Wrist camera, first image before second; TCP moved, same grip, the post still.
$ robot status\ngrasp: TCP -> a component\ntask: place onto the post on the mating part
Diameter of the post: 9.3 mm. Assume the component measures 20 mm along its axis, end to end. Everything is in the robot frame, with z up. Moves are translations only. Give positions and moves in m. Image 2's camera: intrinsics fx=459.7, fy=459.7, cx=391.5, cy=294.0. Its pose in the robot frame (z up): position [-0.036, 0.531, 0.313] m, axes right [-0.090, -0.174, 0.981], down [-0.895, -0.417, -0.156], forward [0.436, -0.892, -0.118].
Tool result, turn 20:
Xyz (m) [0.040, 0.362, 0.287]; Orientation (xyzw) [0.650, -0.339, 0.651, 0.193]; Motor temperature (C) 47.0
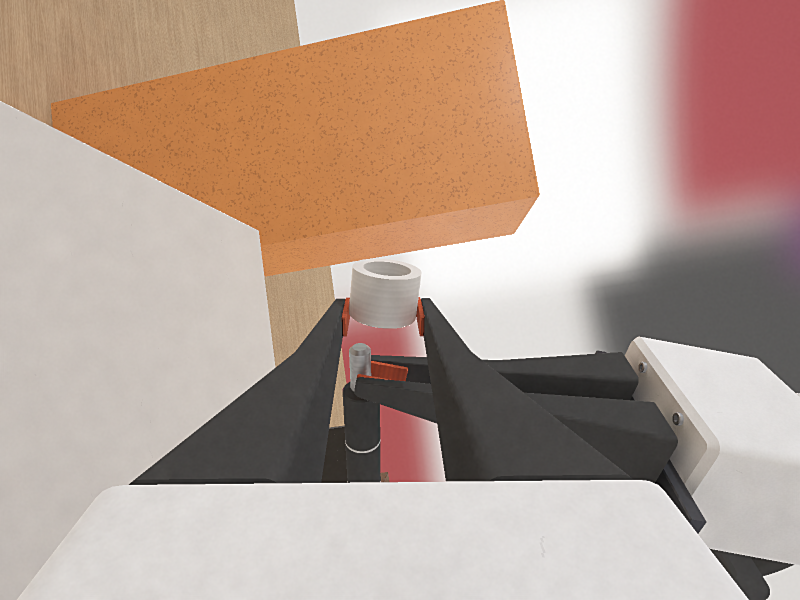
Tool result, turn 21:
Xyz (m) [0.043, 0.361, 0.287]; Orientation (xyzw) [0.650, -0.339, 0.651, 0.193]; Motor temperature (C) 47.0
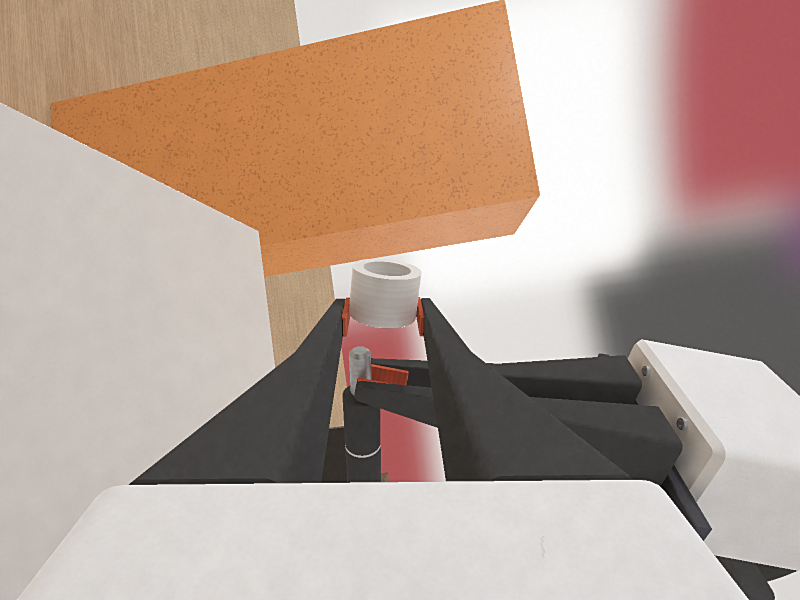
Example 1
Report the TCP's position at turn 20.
[0.040, 0.362, 0.287]
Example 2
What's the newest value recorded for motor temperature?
47.0 C
